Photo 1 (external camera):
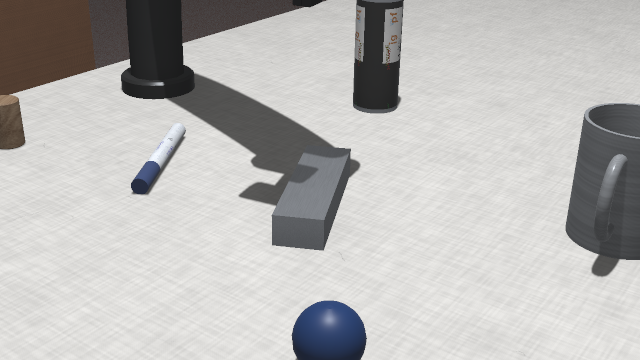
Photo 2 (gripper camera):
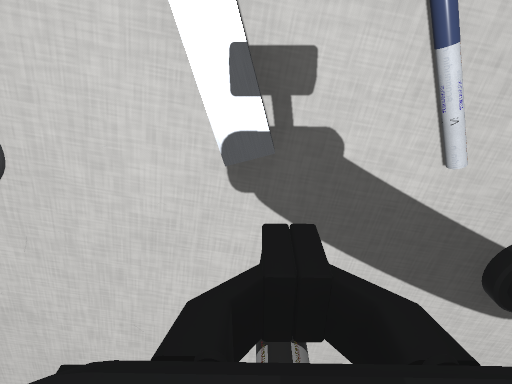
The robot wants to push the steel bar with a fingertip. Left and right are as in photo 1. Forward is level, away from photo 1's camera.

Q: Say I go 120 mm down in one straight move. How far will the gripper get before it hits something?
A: All the way
